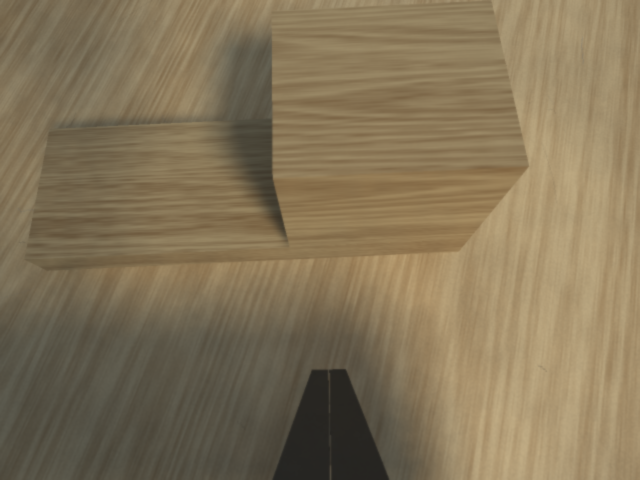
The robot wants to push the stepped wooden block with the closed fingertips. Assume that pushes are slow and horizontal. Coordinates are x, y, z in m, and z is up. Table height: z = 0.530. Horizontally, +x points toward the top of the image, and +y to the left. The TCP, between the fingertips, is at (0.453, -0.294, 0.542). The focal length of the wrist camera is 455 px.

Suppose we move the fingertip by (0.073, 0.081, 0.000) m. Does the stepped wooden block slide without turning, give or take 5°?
No.

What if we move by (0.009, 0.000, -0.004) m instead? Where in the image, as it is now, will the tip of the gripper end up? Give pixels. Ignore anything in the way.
(328, 351)
